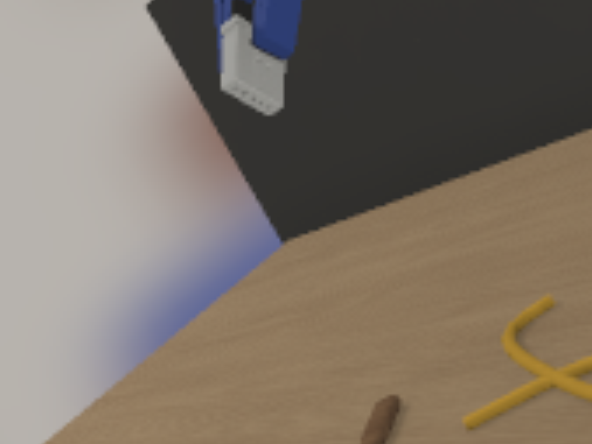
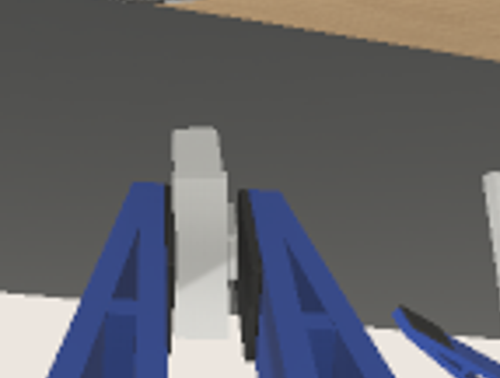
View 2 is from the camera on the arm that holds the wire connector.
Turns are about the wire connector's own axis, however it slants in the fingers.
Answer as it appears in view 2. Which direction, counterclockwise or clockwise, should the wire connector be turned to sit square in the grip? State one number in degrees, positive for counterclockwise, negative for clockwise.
-4
